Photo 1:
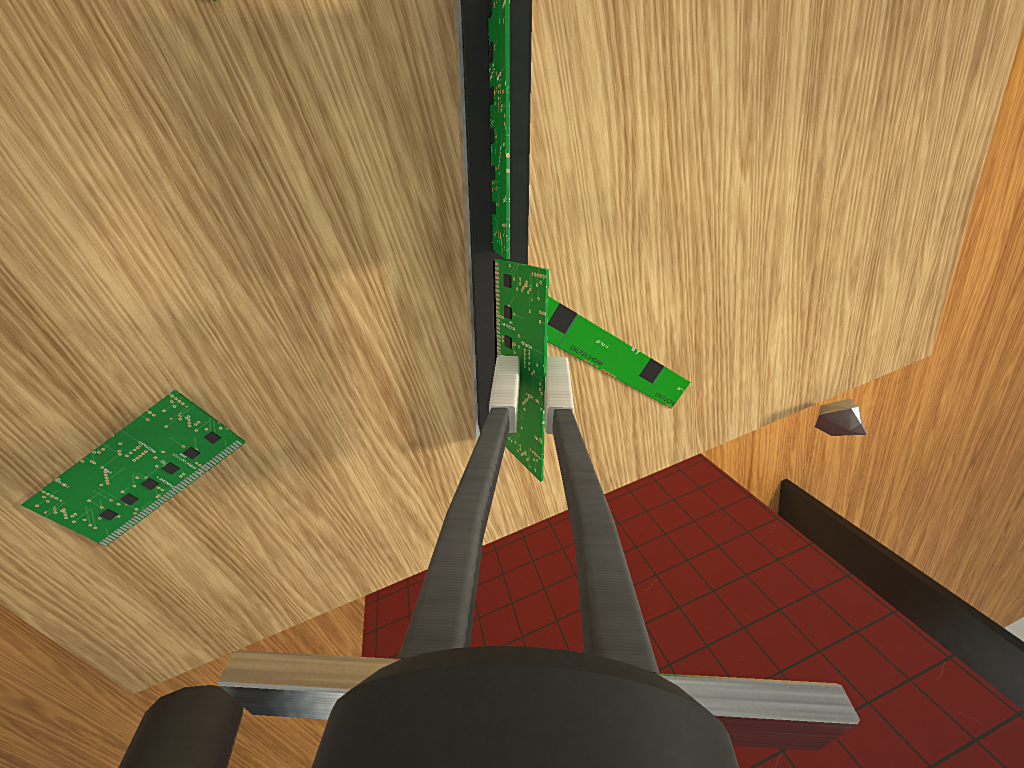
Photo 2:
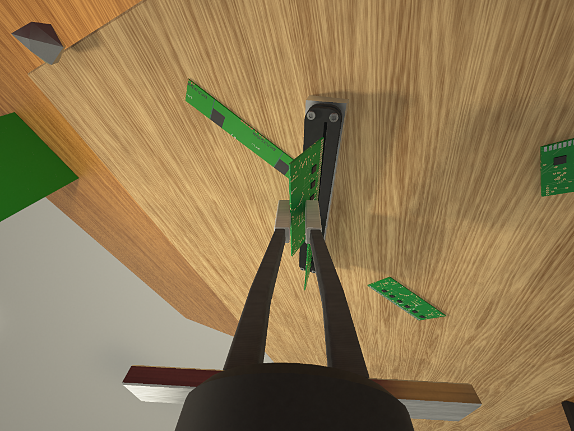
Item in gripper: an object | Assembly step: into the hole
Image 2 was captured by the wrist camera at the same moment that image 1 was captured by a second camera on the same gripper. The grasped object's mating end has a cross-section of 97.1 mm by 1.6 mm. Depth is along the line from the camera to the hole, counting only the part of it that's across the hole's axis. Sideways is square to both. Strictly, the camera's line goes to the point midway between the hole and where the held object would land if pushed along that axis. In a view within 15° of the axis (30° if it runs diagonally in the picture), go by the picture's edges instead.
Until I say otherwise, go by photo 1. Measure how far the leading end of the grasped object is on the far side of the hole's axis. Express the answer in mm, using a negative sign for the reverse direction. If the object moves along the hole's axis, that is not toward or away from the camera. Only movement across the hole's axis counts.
-3.7

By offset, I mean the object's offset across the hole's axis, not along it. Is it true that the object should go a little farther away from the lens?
Yes
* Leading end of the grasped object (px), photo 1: [498, 358]
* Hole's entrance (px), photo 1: [496, 353]
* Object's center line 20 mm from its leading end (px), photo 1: [518, 371]
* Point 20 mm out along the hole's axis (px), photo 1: [503, 367]
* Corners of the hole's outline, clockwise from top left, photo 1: [493, 265], [497, 264], [500, 427], [496, 427]
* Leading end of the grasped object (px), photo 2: [318, 190]
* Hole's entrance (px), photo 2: [320, 176]
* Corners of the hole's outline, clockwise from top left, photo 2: [324, 124], [327, 125], [317, 213], [315, 213]
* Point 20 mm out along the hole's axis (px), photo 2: [315, 189]
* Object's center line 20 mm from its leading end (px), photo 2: [305, 203]
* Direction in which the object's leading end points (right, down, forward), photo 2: [0.58, -0.59, 0.56]
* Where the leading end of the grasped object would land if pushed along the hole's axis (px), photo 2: [321, 179]
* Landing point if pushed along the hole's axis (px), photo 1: [493, 348]

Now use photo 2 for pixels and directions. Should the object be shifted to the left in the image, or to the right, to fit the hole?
It should be shifted to the left.

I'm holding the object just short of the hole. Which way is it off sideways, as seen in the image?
Right.
